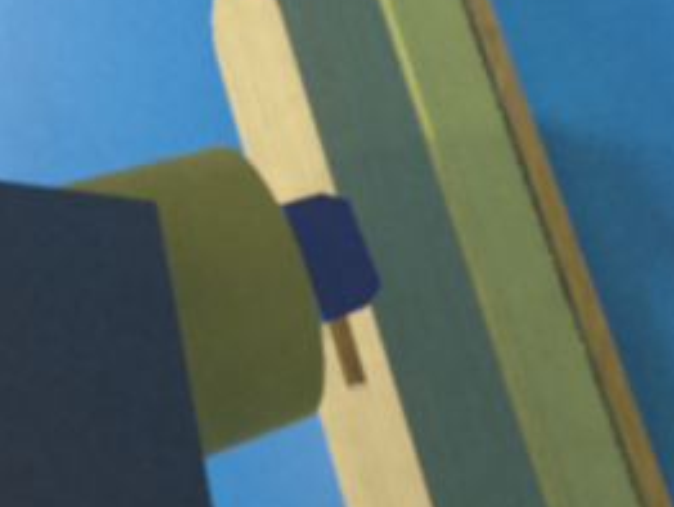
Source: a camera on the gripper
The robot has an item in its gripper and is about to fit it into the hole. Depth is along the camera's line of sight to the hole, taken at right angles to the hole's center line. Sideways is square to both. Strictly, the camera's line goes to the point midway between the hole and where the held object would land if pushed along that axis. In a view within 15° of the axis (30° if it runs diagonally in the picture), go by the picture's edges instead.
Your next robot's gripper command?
Twist the item 4 degrees clockwise, as seen from its back end. Move the item 7 mm down in the image and 13 mm away from the camera. Then slide it straight in.

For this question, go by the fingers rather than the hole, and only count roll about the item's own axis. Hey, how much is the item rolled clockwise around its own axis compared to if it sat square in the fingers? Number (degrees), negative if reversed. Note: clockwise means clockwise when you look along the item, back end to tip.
28

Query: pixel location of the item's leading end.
[359, 245]

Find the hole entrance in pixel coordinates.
[339, 326]

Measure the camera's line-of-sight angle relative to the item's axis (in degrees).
57 degrees

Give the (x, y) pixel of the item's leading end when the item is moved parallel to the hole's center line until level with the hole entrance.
[380, 239]
